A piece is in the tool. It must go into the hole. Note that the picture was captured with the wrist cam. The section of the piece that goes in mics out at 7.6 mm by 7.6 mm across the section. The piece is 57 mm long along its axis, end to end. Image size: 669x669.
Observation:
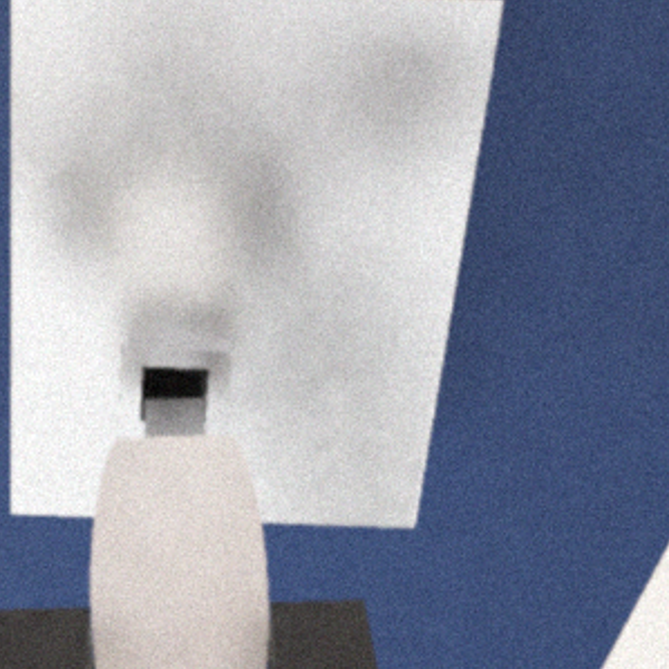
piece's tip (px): (174, 422)
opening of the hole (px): (174, 395)
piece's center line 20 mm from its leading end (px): (177, 519)
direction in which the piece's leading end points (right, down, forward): [-0.01, -0.46, 0.89]
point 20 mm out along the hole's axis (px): (176, 489)
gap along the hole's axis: 3 mm
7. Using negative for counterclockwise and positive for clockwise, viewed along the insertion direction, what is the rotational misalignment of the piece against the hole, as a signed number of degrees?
-4°
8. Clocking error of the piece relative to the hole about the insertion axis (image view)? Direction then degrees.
CCW 4 deg
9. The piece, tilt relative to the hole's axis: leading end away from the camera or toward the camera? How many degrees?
0°
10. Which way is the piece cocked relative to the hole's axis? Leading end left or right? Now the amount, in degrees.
0°
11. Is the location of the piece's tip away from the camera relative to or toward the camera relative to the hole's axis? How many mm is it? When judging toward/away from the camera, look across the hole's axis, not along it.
2 mm away
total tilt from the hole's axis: 0°
